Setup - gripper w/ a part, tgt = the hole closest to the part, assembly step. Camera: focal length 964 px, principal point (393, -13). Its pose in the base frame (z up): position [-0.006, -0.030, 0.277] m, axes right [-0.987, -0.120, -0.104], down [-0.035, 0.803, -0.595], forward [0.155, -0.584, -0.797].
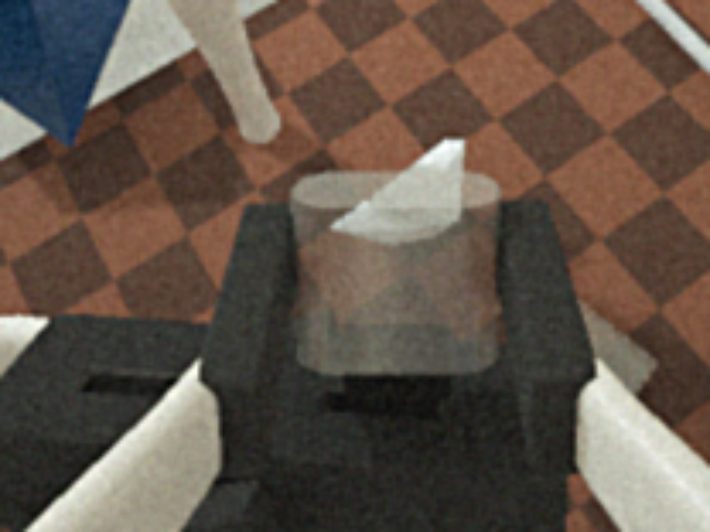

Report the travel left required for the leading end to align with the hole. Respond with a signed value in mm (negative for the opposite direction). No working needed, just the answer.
2.1

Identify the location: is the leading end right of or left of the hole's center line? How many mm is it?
Right, 2.1 mm

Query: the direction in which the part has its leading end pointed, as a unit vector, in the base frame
[0.00, 0.65, -0.76]

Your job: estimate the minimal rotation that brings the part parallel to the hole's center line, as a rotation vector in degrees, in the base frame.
[0, 0, 0]

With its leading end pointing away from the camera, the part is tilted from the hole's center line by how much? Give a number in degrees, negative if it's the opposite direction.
0
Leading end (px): (396, 392)
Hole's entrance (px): (382, 401)
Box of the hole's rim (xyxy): [322, 386, 440, 416]
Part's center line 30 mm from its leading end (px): (396, 203)
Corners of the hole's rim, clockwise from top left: (328, 386), (440, 395), (437, 416), (322, 407)
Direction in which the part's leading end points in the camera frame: [0.00, 0.97, 0.23]
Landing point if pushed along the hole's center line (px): (396, 402)
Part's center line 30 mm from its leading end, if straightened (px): (396, 203)
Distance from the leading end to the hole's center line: 2.2 mm
